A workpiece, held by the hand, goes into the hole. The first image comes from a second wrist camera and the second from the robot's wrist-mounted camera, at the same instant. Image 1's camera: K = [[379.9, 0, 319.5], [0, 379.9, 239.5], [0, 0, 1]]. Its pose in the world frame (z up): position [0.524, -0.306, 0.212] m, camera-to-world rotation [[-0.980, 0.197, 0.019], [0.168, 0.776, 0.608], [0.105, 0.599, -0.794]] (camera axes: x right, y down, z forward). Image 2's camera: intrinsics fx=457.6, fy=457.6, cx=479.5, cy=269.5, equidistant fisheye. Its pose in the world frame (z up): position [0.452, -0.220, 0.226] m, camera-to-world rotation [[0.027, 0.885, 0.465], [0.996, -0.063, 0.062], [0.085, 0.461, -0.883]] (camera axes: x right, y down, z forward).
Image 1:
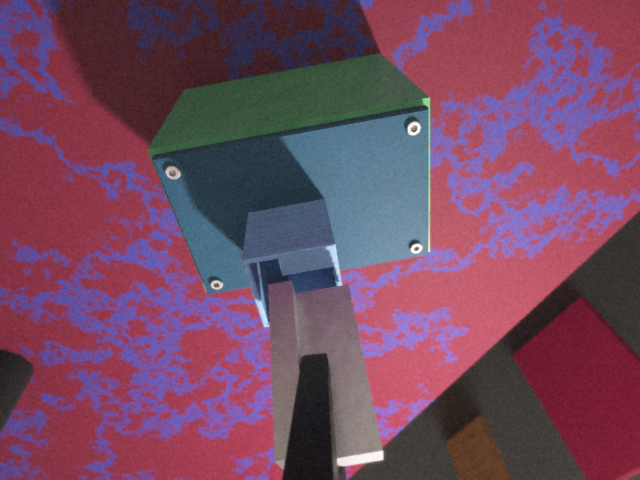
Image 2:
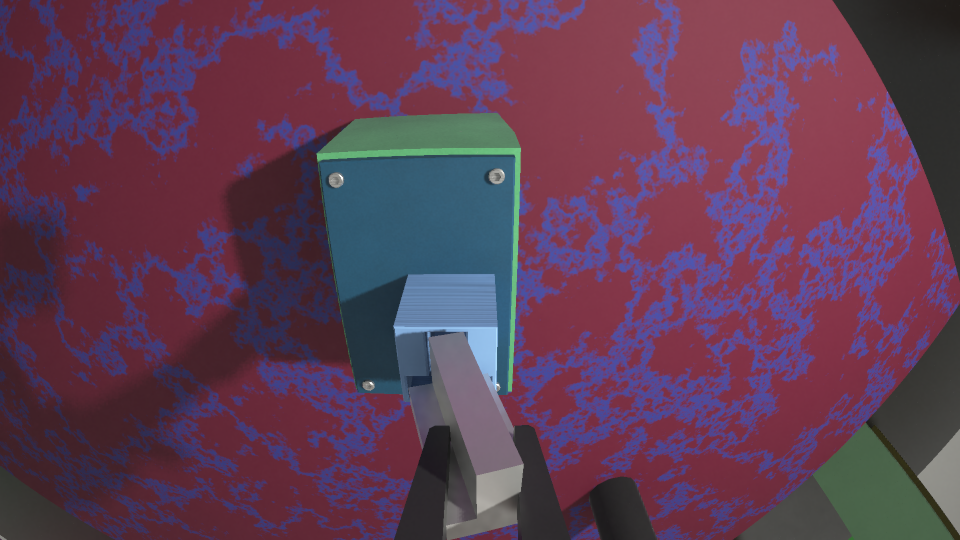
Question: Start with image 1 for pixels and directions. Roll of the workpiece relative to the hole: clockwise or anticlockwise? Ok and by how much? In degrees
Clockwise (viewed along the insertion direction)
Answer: 0.0 degrees

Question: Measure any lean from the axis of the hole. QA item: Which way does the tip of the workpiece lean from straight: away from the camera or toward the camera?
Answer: The tip leans 16.3° toward the camera.
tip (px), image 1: (312, 298)
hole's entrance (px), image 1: (297, 288)
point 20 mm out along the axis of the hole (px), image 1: (300, 336)
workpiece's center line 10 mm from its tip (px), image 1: (316, 328)
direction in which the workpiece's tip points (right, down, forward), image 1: [-0.12, -0.74, 0.66]
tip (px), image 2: (447, 367)
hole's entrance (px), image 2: (447, 368)
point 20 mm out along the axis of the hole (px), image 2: (442, 418)
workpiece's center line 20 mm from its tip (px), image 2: (467, 420)
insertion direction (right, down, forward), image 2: [0.00, -0.46, 0.89]
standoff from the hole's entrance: 5 mm
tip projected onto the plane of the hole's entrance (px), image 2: (448, 355)
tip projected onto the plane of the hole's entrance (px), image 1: (311, 287)

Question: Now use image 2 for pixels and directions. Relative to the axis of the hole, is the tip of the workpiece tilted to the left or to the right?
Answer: left
